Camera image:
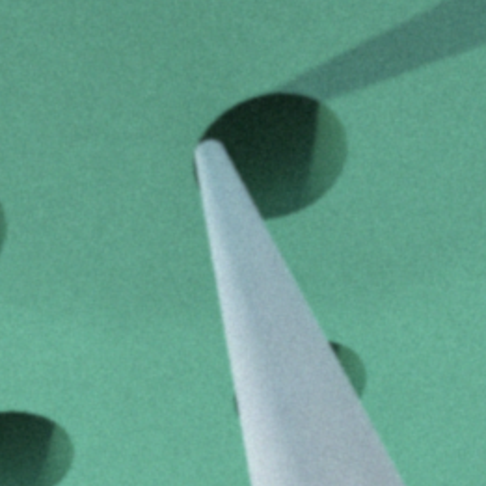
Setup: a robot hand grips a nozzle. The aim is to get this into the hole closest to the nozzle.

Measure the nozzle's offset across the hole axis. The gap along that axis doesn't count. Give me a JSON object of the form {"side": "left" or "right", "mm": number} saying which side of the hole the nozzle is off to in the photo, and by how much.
{"side": "left", "mm": 3.8}

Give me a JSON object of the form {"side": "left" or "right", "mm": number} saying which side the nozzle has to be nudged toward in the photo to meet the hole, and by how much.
{"side": "right", "mm": 3.8}

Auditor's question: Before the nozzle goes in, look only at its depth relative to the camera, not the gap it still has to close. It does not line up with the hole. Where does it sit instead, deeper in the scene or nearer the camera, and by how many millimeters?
Nearer the camera, 3.8 mm

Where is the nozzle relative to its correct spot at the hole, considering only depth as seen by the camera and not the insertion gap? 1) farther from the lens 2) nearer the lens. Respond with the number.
2

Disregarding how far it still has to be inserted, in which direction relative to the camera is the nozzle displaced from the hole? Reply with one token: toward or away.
toward
